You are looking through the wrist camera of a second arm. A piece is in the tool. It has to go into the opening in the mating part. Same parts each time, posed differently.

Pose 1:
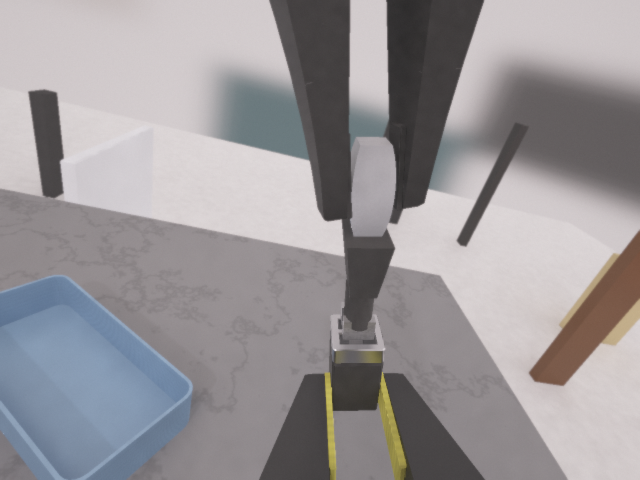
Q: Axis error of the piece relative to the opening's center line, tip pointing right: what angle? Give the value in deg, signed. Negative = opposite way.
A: 0

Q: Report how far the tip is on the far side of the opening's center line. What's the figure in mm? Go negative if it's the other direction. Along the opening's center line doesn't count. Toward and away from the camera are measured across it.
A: 0.5

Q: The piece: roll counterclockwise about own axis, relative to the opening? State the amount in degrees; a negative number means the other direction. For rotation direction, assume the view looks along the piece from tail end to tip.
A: 0

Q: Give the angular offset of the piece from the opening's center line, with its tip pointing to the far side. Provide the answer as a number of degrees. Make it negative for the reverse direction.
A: 0

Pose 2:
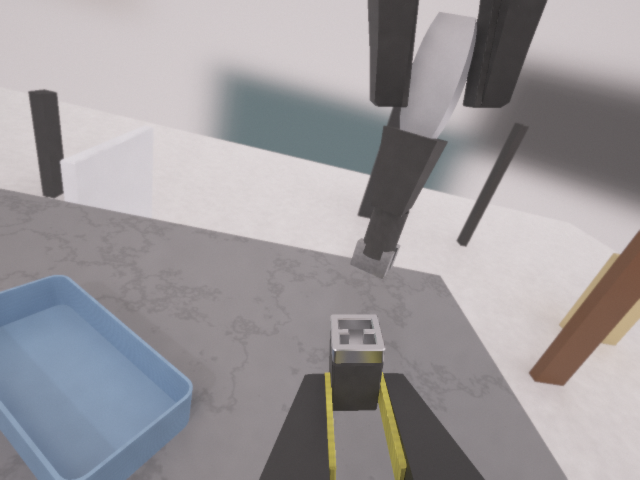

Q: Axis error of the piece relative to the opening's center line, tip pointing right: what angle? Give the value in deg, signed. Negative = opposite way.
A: -13

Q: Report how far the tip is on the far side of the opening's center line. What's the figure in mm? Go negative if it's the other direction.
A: -2.2

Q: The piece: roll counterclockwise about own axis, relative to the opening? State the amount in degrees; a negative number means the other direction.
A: -29

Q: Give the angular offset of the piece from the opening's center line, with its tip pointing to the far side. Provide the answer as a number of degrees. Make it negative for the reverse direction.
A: -8

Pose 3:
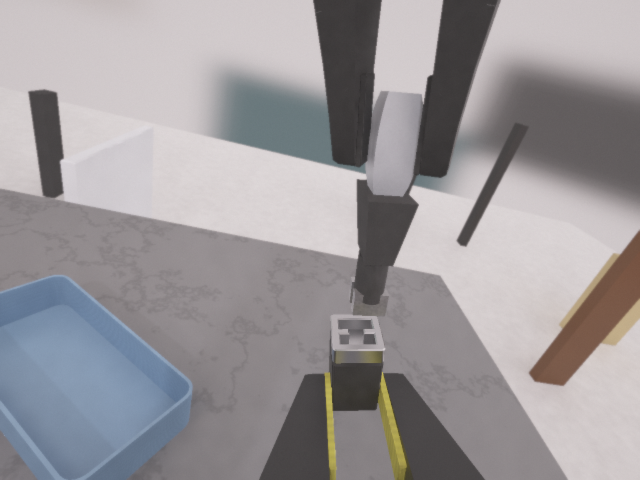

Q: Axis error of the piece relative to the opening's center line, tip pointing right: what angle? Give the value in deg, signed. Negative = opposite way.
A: -3

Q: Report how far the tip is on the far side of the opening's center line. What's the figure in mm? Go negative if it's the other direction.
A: -0.8

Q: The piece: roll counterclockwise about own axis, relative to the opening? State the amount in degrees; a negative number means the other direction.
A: 1

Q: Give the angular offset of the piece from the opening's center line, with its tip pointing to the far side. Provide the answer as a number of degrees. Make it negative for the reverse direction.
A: -5

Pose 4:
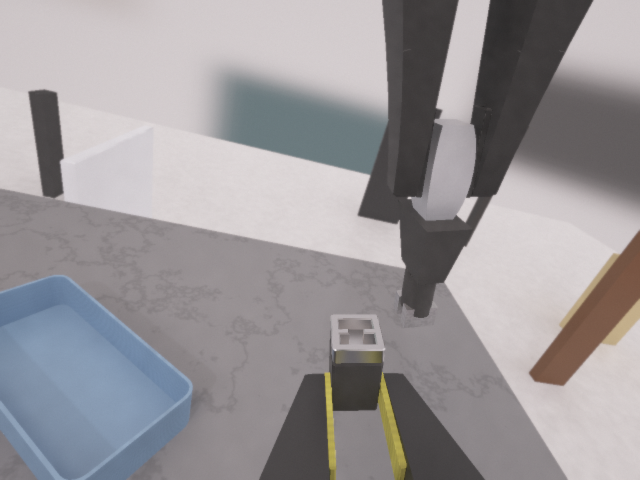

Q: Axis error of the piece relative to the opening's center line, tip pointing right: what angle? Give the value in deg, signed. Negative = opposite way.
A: 0

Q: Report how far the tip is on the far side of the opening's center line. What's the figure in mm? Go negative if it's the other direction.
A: 7.3

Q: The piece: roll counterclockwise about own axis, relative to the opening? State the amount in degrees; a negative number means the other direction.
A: 7

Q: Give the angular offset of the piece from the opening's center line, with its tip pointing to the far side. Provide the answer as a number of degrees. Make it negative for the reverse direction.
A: 0

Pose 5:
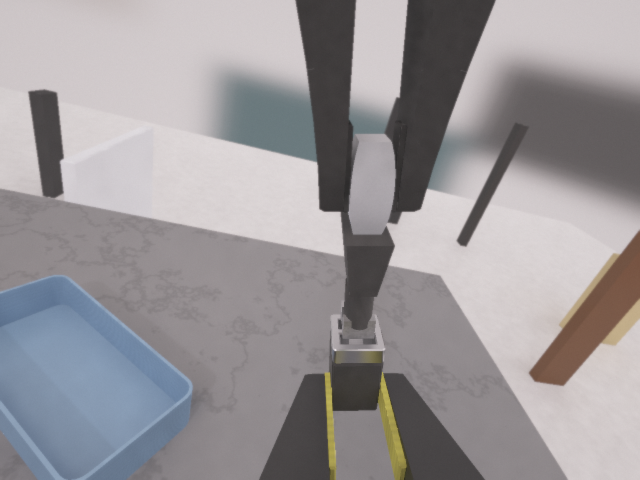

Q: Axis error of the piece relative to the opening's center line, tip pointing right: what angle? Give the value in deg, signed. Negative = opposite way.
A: 0

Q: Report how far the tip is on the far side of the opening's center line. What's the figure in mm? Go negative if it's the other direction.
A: 0.1

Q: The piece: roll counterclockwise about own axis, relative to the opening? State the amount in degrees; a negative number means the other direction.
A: 0

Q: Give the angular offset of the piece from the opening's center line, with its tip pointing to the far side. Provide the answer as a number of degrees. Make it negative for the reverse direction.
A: 0

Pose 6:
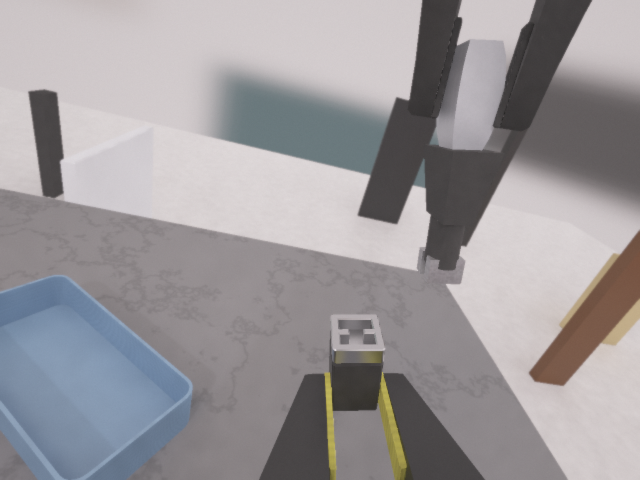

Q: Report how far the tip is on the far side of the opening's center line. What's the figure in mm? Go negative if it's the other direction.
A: 7.5

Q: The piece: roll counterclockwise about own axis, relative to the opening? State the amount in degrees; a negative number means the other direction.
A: 1

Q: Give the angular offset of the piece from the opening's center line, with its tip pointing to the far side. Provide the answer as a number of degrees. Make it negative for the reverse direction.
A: -9

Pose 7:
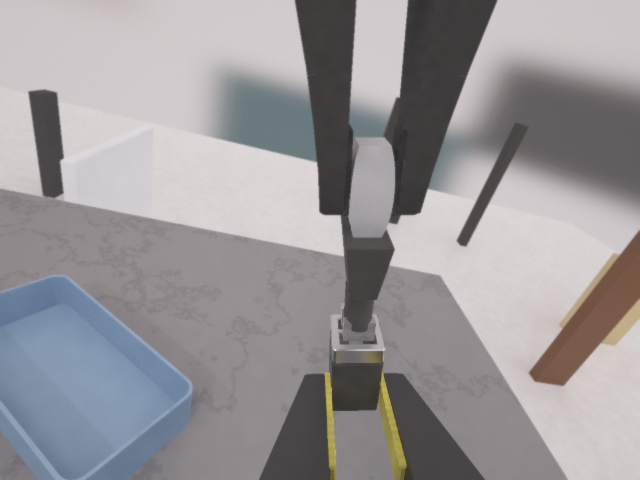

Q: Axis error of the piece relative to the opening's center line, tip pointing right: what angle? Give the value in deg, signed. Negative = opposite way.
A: 0

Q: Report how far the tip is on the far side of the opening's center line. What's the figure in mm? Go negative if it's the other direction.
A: 0.0

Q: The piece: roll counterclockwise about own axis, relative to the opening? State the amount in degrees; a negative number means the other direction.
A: 0

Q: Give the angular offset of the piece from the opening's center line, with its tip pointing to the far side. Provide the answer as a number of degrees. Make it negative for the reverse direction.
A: 0

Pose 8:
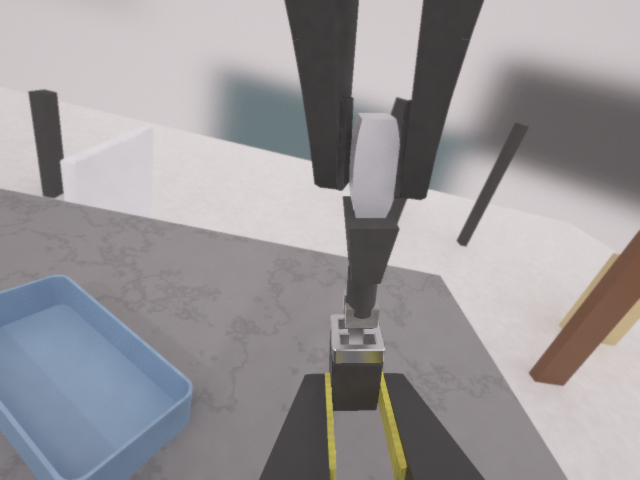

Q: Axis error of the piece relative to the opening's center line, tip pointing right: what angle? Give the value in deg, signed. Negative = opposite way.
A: 0

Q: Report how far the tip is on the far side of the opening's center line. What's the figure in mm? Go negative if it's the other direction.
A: -0.4

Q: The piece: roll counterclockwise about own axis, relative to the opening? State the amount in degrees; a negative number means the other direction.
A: 0

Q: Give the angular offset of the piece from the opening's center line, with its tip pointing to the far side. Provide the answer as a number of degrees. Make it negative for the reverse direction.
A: 0
